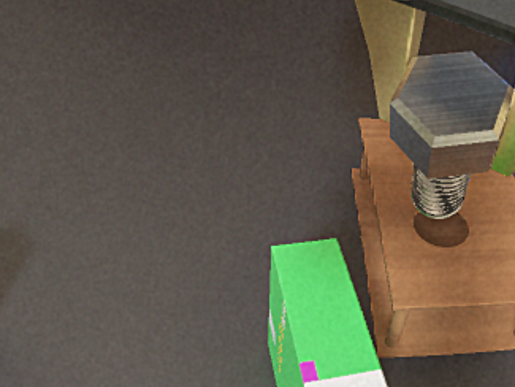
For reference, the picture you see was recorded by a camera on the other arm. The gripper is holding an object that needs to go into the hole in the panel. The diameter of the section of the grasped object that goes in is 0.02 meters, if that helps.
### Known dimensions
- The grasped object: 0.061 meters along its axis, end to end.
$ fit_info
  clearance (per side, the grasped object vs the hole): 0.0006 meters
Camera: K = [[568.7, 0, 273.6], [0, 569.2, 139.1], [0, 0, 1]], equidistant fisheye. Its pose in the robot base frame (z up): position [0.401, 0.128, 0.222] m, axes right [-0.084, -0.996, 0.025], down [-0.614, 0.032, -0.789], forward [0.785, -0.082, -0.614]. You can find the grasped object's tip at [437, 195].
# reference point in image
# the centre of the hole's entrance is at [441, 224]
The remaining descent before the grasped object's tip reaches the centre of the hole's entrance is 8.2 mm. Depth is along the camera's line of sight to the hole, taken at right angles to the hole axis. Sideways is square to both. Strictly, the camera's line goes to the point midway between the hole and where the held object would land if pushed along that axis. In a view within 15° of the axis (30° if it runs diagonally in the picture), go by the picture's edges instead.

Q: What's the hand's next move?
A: Tilt the object's back end 2 degrees to the right and 21 degrees away from the viewer, pivoting on its lower end. Shift the object 4.6 mm to the right and 5.0 mm toward the viewer. Then push it straight in.
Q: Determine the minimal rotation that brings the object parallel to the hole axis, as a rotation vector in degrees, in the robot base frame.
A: [13, 17, 0]
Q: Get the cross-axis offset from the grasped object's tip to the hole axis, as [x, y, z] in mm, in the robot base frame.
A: [-6.6, -1.6, 0.0]
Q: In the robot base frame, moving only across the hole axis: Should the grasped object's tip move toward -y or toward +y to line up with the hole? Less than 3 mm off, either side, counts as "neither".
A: neither
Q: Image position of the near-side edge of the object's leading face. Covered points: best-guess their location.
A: [431, 217]
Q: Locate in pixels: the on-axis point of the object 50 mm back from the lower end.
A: [450, 115]
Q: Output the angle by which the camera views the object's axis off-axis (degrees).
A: 28 degrees
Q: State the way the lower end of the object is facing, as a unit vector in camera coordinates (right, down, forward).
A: [0.17, 0.54, 0.82]
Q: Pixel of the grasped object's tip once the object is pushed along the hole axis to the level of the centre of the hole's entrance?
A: [432, 211]
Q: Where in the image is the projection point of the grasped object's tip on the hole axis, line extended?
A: [446, 208]
